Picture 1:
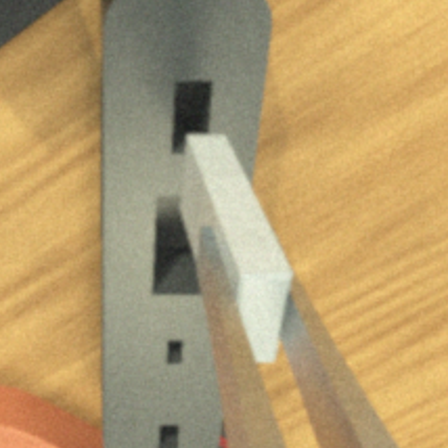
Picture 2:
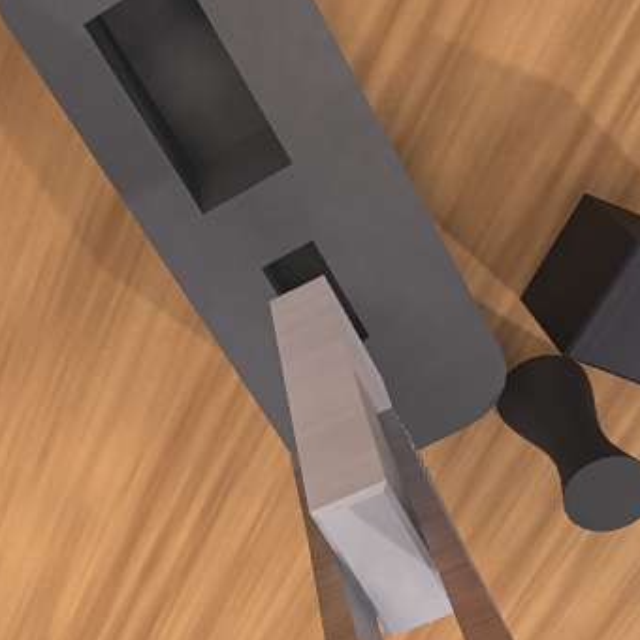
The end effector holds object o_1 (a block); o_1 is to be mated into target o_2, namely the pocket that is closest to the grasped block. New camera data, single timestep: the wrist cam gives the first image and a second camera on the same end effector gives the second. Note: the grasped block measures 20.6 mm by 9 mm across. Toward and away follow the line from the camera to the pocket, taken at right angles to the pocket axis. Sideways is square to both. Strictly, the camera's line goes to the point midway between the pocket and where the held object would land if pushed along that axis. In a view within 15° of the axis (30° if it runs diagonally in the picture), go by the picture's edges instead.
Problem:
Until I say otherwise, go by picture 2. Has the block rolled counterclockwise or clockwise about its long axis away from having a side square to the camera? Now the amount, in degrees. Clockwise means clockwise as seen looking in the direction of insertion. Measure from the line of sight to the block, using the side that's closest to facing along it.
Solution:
13 degrees counterclockwise
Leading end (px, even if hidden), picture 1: (201,171)
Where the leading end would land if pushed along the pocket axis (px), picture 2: (306,283)
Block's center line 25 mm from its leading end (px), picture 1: (224,232)
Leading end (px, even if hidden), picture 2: (326,338)
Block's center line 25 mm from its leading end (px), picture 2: (351,430)
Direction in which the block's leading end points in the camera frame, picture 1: [-0.04, -0.48, 0.88]
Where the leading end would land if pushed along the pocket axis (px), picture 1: (189,132)
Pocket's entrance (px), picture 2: (316,303)

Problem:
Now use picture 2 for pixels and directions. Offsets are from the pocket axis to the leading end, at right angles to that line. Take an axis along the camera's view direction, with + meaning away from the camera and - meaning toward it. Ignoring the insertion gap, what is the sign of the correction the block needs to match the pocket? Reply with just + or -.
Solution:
+

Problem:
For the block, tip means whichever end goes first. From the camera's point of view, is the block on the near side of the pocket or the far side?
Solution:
The near side.
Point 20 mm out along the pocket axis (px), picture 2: (336,359)

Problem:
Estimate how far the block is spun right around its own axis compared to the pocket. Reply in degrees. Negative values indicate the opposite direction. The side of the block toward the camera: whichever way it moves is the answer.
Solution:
1
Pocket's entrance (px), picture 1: (191,118)
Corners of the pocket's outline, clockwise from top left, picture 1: (175,81), (213,80), (207,153), (170,154)

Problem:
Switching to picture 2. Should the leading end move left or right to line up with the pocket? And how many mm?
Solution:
0 mm
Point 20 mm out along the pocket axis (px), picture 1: (203,156)
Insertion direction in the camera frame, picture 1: [0.00, -0.48, 0.87]
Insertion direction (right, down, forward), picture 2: [0.01, -0.44, 0.90]
